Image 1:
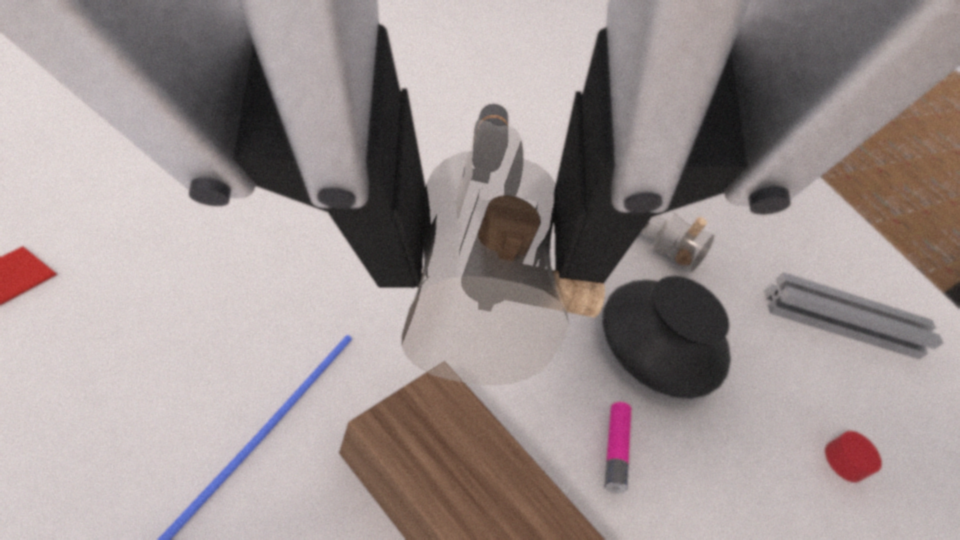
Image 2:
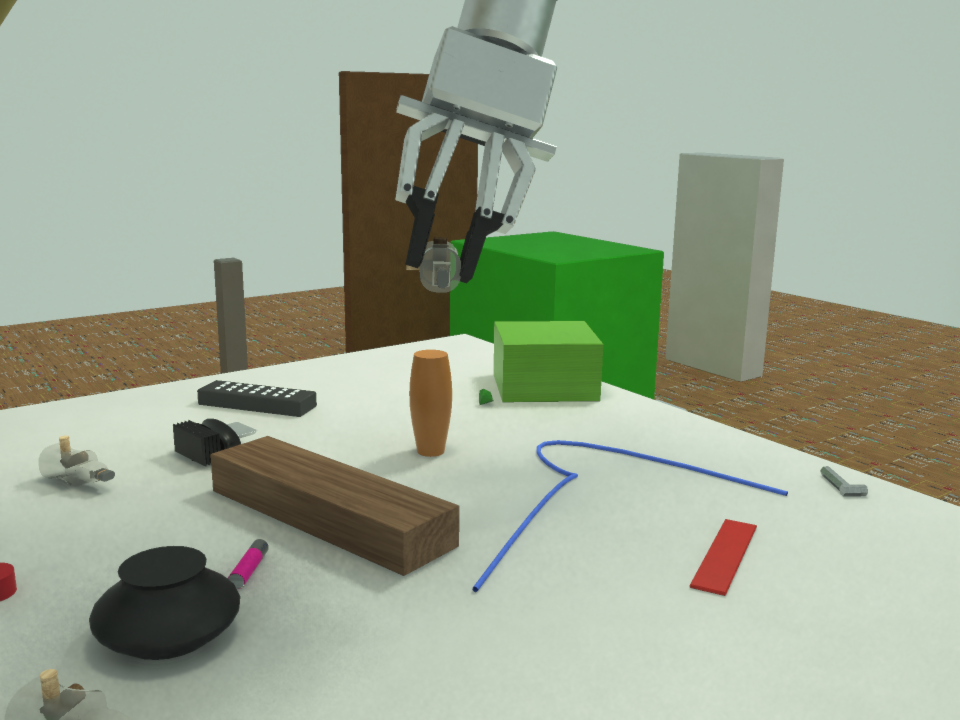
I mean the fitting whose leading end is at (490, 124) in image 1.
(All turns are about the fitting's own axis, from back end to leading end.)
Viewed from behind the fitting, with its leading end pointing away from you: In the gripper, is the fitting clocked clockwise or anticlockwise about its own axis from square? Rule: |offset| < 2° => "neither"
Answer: clockwise
